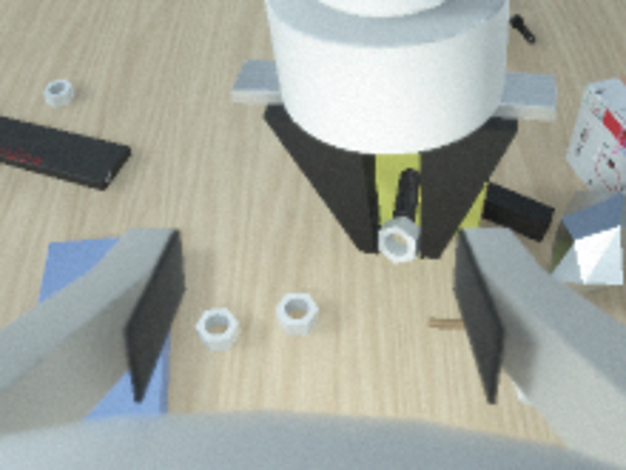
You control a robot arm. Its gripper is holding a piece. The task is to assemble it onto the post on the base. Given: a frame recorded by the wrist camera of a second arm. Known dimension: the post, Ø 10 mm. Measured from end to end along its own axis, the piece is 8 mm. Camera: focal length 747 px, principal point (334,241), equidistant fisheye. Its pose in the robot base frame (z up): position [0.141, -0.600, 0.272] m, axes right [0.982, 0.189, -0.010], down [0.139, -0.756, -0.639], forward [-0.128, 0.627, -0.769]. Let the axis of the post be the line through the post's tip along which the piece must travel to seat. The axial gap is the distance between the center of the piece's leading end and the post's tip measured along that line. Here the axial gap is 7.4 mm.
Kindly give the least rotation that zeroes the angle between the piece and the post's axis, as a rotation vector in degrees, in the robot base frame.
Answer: [13, 0, 16]
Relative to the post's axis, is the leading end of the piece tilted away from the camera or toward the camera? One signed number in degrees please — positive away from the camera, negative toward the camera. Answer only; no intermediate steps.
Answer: 13
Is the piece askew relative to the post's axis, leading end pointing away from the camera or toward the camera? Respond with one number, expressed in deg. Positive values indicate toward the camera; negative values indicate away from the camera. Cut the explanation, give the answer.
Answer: -13
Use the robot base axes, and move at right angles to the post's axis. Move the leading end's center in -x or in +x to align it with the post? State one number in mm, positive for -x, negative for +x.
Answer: 1.4
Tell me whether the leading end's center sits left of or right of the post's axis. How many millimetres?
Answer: right, 1.4 mm
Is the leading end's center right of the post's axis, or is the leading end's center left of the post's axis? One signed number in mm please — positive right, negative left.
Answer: 1.4
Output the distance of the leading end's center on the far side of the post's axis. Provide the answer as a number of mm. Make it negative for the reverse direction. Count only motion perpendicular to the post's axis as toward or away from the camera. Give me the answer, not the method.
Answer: -0.2
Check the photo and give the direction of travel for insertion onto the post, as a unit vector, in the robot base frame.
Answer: [0.00, 1.00, 0.00]
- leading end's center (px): (404,234)
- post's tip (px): (403,220)
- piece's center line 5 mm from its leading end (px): (399,240)
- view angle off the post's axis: 49°
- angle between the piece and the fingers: 76°
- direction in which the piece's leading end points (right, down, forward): [0.45, -0.53, 0.72]
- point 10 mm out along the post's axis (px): (400,238)
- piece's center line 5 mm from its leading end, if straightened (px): (402,243)
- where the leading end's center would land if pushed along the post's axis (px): (406,220)
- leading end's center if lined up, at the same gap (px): (400,233)
